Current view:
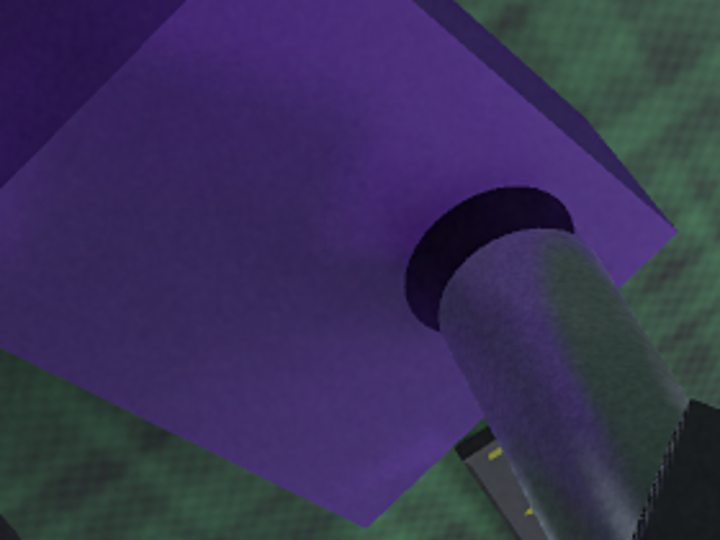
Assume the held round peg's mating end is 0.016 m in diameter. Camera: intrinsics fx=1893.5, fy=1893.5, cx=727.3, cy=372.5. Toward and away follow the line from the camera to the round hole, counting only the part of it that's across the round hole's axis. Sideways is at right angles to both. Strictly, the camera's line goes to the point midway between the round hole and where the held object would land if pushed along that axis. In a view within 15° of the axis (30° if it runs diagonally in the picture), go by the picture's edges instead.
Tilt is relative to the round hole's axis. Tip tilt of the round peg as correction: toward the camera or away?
As correction, the tip should be tilted 3.7° toward the camera.
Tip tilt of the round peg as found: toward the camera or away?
As found, the tip is tilted 3.7° away from the camera.
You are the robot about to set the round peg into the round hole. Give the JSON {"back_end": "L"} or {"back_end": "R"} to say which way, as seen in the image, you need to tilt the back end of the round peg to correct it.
{"back_end": "R"}
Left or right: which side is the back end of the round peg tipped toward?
Left
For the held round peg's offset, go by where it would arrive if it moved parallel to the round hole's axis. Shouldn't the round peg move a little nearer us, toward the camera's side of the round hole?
Yes
